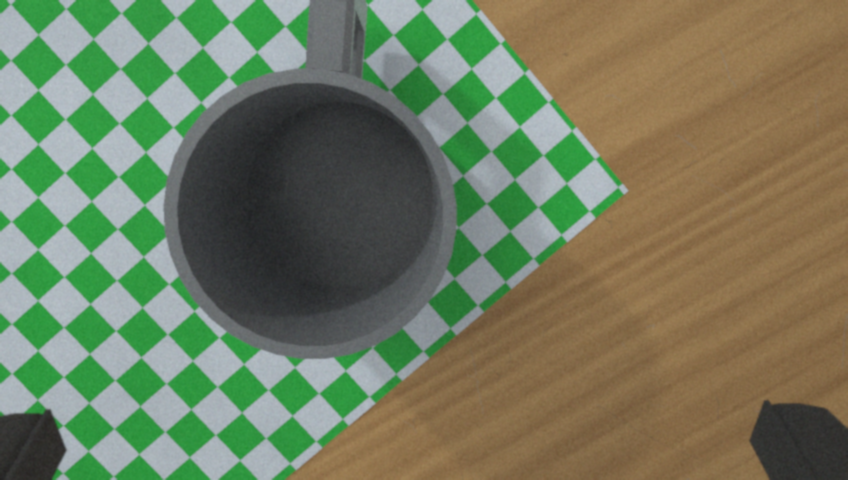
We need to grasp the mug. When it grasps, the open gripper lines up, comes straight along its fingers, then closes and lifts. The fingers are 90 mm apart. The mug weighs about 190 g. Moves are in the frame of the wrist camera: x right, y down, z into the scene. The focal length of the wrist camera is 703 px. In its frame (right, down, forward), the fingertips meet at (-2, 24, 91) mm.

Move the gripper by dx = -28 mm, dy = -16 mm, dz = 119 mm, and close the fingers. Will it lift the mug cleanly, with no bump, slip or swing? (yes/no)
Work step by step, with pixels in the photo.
Open fingertips: (174, 268) and (476, 266)
Their height above the table: 56 mm
Way in: clear.
The fingers overlap it by 31 mm from their tips.
Width at the pads: 68 mm
Once gripped, the pads press on it about 20° from head-on.
Weight: about 190 g
Center of mass: (332, 184)
The pads can hold that.
Answer: yes
